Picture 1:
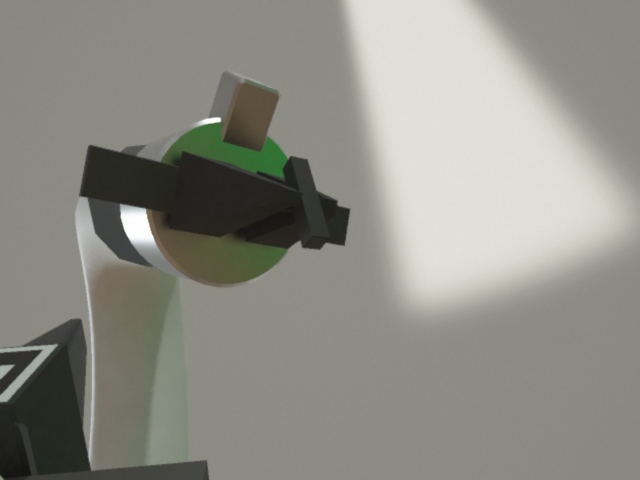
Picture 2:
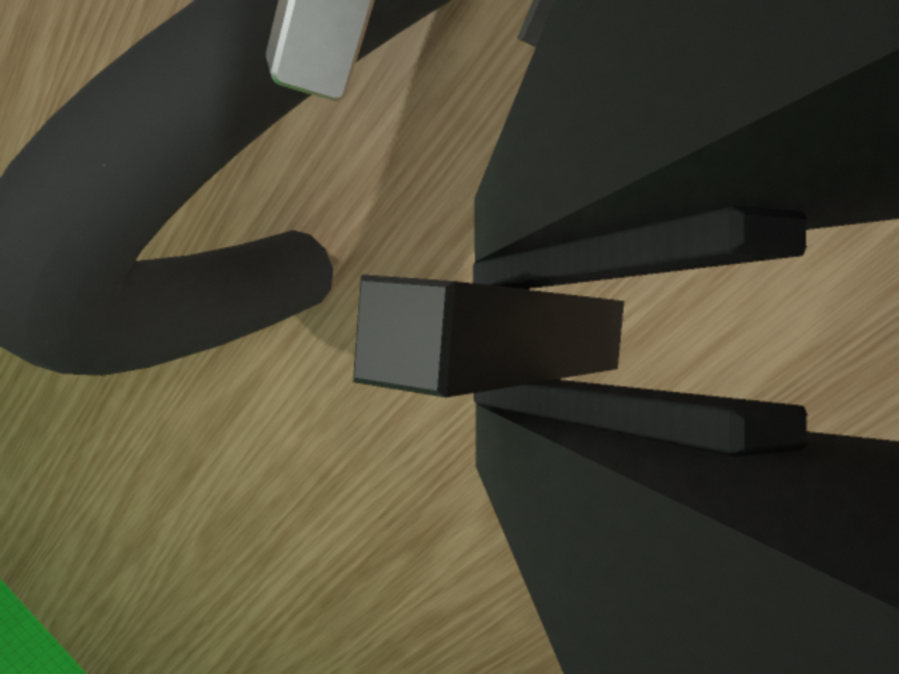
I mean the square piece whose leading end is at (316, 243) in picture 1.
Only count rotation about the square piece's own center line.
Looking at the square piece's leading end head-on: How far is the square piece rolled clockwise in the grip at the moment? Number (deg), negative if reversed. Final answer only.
-5.9
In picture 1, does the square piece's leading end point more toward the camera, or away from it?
Toward
